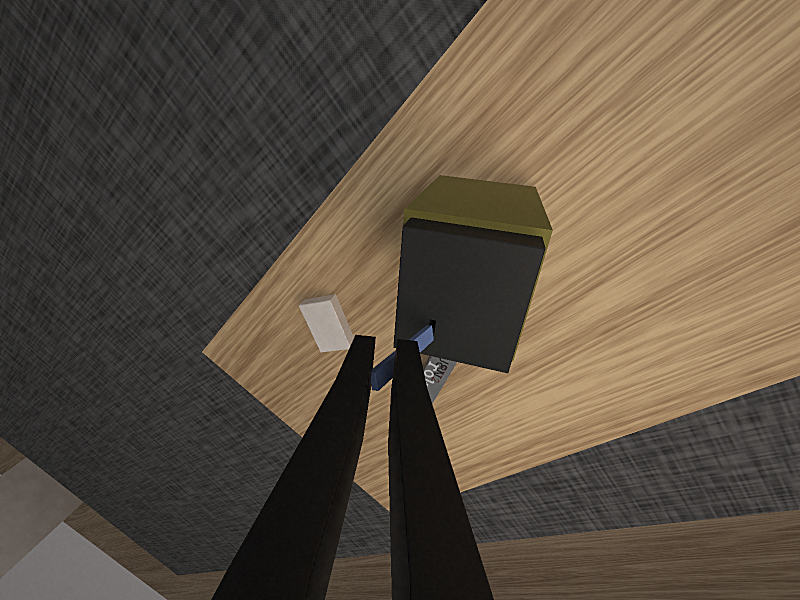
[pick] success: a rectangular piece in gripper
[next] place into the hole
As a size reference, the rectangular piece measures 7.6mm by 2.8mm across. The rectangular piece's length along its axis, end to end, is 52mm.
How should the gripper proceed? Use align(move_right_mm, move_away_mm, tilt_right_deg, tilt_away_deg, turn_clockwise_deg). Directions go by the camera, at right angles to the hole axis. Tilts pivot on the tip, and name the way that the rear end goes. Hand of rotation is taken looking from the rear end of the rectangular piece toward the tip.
align(-0.2, -1.2, 16, 6, 17)
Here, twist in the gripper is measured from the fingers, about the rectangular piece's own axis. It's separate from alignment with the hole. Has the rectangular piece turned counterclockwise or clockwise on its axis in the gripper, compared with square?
Counterclockwise
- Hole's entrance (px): (431, 326)
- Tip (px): (430, 332)
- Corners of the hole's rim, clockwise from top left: (429, 319), (436, 320), (434, 334), (427, 332)
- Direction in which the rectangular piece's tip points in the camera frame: [0.48, -0.27, 0.83]
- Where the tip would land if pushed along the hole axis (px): (431, 328)
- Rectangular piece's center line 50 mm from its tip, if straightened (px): (405, 405)
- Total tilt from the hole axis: 17°
